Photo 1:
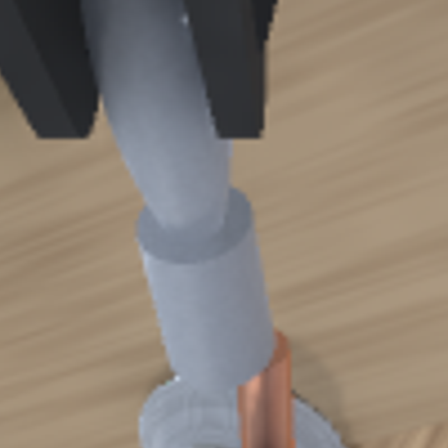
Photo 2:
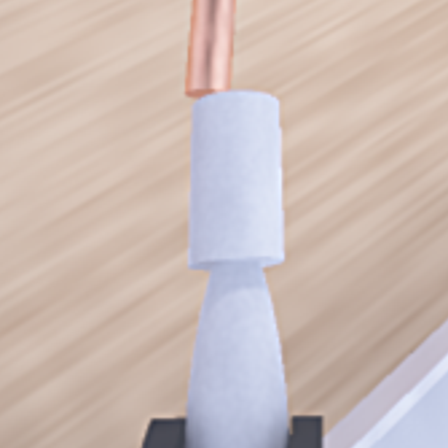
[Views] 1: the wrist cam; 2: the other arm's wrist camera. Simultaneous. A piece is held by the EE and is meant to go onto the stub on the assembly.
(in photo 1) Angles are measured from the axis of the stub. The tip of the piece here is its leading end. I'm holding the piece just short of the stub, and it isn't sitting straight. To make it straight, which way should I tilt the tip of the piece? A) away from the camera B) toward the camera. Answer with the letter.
B
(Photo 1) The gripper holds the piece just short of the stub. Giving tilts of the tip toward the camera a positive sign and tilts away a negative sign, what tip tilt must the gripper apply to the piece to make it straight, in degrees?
+4°
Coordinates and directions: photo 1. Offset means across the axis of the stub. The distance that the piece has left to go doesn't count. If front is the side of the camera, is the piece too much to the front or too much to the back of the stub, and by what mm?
Too much to the front, 1 mm.
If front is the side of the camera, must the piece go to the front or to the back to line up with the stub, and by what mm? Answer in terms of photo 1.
To the back, 1 mm.
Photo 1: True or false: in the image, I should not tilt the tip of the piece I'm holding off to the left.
False
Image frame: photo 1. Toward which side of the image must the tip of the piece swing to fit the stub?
Left
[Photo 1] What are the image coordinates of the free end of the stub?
(261, 347)
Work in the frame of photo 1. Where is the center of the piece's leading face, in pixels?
(222, 349)
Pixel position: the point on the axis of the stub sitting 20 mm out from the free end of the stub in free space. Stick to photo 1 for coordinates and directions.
(249, 174)
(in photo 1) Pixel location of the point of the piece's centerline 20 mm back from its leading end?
(186, 186)
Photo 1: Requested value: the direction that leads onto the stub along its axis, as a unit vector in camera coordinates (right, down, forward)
[-0.01, 0.82, 0.58]
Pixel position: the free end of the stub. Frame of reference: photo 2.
(207, 94)
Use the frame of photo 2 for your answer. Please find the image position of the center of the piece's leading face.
(235, 103)
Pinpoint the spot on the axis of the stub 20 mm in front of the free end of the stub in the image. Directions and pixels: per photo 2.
(192, 295)
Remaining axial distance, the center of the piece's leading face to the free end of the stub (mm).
1 mm
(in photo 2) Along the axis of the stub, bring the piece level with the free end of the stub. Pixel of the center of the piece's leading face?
(236, 91)
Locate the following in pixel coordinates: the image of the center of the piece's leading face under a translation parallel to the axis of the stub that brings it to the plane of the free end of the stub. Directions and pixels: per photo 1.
(223, 358)
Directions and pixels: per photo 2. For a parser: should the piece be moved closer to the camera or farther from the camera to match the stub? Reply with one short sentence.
It should be moved farther from the camera.
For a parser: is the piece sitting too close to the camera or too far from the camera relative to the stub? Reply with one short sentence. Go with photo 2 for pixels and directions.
It is too close to the camera.
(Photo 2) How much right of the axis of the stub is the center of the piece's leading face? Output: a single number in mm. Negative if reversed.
3
